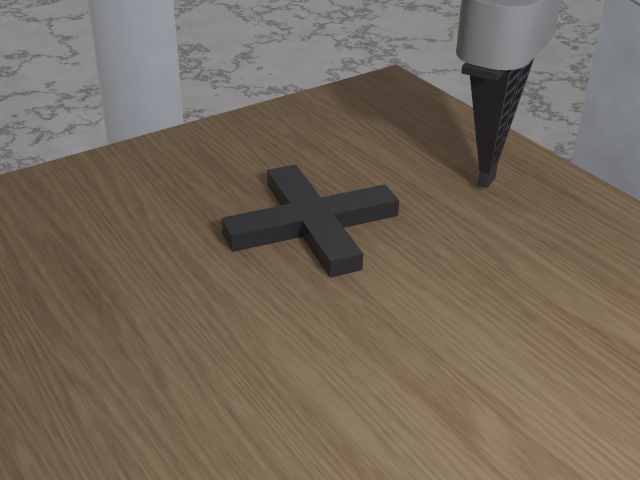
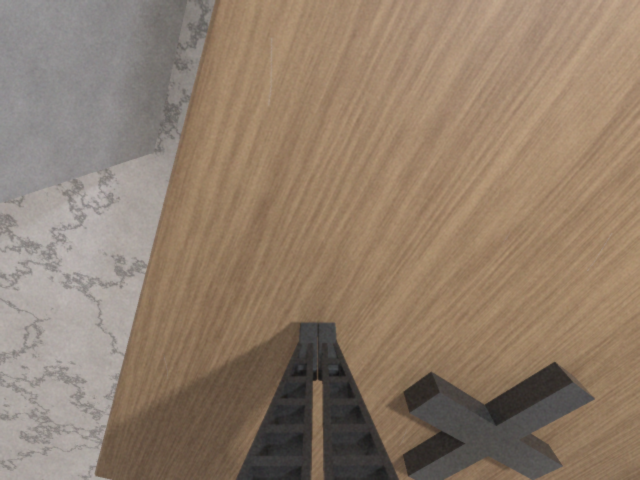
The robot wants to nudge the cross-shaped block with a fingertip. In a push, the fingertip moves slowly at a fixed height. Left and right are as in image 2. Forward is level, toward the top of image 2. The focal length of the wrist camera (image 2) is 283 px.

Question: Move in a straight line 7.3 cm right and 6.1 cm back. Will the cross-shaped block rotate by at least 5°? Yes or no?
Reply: No

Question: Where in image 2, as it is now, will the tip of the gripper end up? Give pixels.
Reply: [443, 406]
